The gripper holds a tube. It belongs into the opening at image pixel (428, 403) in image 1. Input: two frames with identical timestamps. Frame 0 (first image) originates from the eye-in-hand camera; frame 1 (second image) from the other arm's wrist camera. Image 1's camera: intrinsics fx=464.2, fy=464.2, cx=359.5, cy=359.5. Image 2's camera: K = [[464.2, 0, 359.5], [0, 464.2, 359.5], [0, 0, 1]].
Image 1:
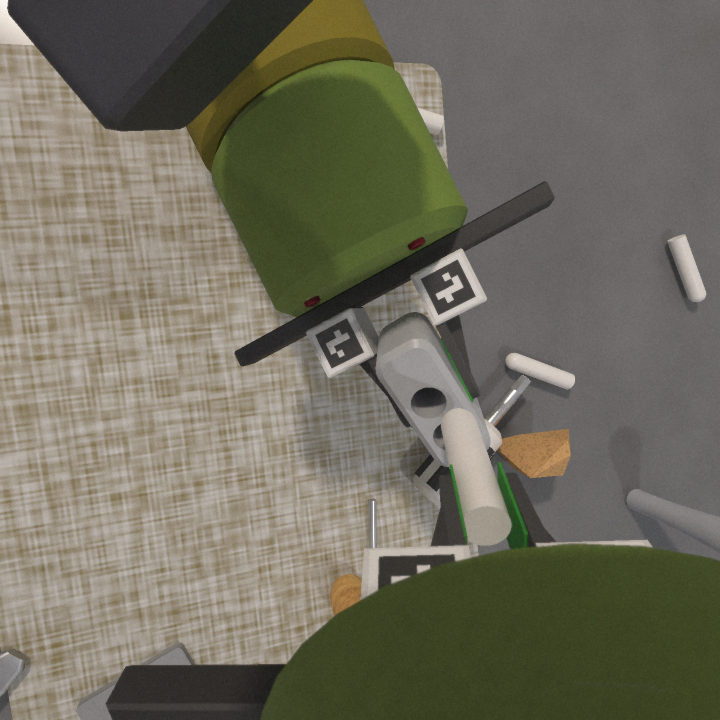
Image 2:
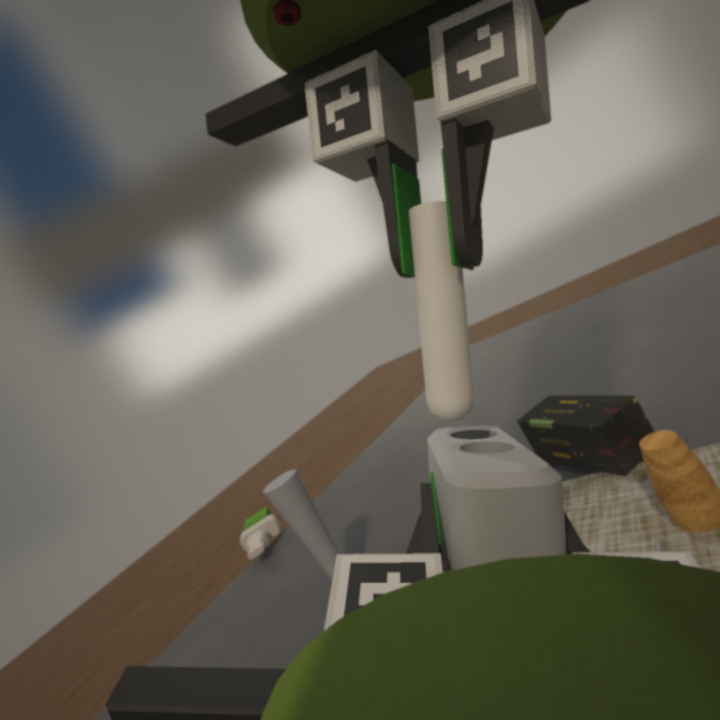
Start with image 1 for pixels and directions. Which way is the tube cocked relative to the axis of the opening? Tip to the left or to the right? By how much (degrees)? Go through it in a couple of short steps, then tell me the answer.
Tip at (456, 417)
30 mm back along its center line: (474, 483)
If it were straight, that would be at (472, 486)
The difference has a component of 2.4 px to the right
At about 4.6 px/mm, that's 2.4 / 4.6 = 0.5 mm
Its rear end leans asin(0.5 / 30) = 1° that way, so its tip points to the left
Answer: Left, 1°
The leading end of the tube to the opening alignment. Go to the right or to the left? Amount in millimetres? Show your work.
Tip at (456, 417), opening at (428, 403)
Gap along the axis ≈ 4.4 mm
Pushed straight in, it lands at (454, 409)
Its miss has a component of 24.7 px to the right
Scale that way ≈ 3.5 px/mm
Offset = 24.7 / 3.5 = 7.1 mm
Answer: Left, 7.1 mm
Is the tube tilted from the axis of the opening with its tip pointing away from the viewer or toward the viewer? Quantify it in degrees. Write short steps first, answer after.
If it were straight, the tube would be seen about 31° from end-on
It's seen about 30° from end-on
Its rear end leans 31 - 30 = 1° toward the viewer, so its tip points away from the viewer
Answer: Away, 1°
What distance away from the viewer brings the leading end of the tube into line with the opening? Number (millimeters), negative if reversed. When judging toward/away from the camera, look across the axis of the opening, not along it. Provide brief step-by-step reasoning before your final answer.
Image 1: tip at (456, 417), opening at (428, 403)
Image 2: tip at (452, 421), opening at (486, 447)
Let g be the gap along the axis, d the offset away from image 1's camera, and s the offset to the right in image 1
s ≈ 7.1 mm
In image 1 it looks 4.8 mm out along the axis: 0.48 g + 0.88 d - 0.05 s = 4.8
In image 2 it looks 5.3 mm out along the axis: 0.97 g + 0.22 d + 0.03 s = 5.3
Solving: g = 4.5 mm, d = 3.4 mm
Answer: -3.4
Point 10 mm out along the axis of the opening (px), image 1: (430, 421)
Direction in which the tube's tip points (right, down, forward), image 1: [0.06, -0.37, 0.93]
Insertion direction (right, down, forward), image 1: [0.07, -0.39, 0.92]
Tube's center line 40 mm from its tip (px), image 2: (434, 226)
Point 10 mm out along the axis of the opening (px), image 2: (482, 395)
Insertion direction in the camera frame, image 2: [0.07, 1.00, 0.03]
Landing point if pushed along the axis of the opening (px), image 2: (453, 442)
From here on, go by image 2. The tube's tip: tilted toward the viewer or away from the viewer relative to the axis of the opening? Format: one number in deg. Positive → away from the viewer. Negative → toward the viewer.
1
